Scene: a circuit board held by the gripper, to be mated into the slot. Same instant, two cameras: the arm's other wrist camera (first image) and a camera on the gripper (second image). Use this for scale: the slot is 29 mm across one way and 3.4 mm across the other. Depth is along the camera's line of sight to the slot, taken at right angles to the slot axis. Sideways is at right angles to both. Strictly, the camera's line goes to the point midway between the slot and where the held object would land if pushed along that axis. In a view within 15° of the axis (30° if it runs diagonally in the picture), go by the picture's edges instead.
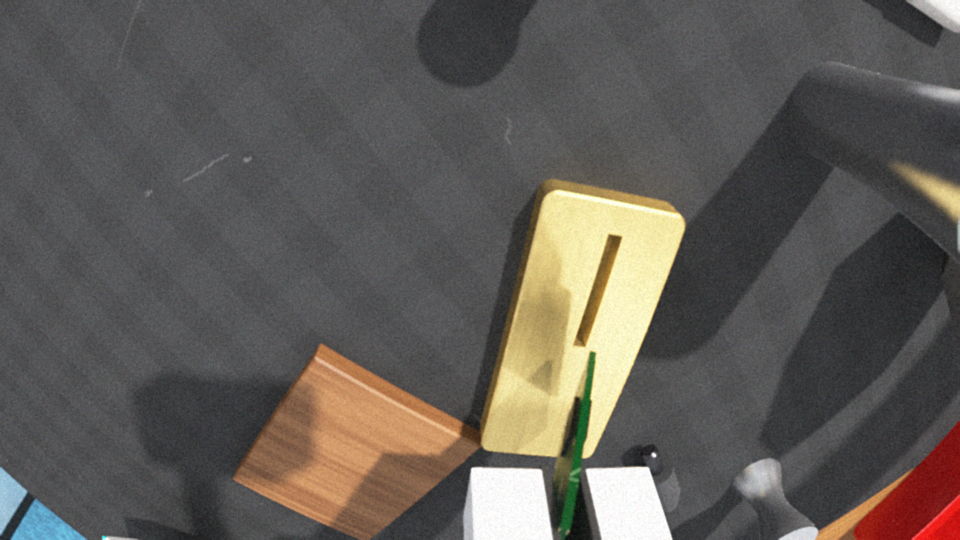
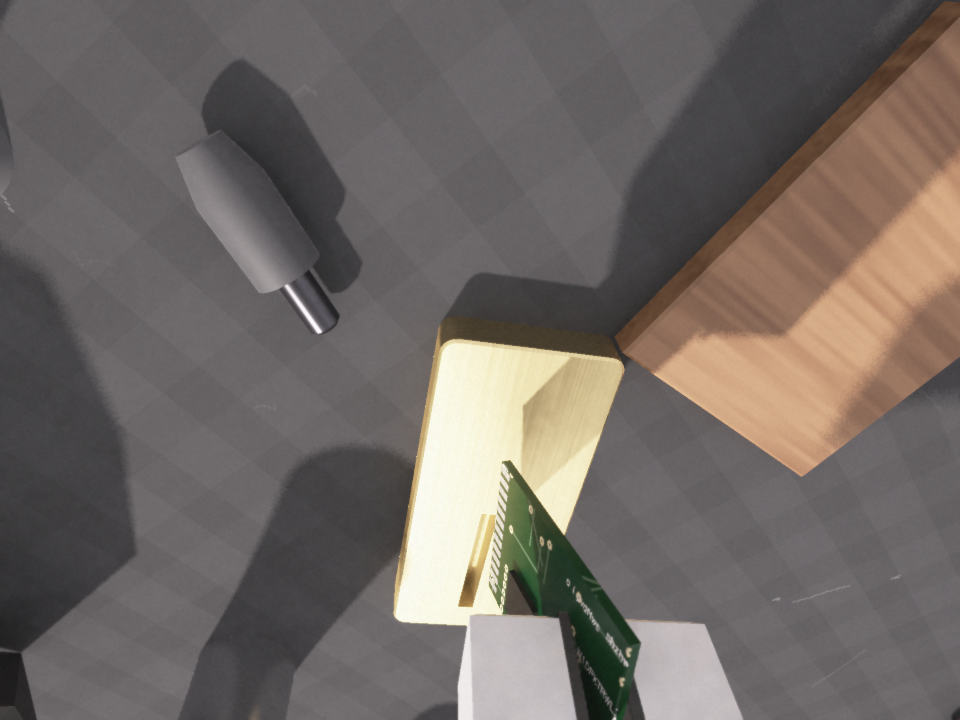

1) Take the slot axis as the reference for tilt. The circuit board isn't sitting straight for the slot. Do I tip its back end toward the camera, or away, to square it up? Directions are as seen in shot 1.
Toward
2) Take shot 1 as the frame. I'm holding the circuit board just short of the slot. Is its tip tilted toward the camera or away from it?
Toward the camera.
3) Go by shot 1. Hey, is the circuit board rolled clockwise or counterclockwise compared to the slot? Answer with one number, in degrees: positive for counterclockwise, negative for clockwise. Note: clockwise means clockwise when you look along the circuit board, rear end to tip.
4
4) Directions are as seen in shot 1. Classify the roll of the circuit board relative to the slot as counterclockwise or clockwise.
counterclockwise
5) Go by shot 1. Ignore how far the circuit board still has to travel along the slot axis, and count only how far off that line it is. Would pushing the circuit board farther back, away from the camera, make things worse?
Yes
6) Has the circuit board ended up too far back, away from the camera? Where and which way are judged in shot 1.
Yes
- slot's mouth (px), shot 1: (596, 294)
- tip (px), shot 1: (579, 391)
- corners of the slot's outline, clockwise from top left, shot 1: (608, 233), (623, 236), (585, 347), (572, 346)
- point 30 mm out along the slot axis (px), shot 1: (632, 382)
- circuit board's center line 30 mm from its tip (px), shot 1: (558, 506)
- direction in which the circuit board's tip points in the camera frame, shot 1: [0.25, -0.57, 0.78]
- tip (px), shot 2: (498, 524)
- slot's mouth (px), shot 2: (476, 563)
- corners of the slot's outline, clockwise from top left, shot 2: (481, 513), (498, 515), (472, 607), (457, 606)
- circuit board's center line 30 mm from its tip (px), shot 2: (575, 656)
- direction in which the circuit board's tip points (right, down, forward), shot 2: [-0.33, -0.39, 0.86]
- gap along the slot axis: 9 mm
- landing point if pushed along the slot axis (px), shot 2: (494, 491)
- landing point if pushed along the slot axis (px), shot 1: (572, 368)
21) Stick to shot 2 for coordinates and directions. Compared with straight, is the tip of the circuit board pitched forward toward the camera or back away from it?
The tip is pitched back away from the camera.
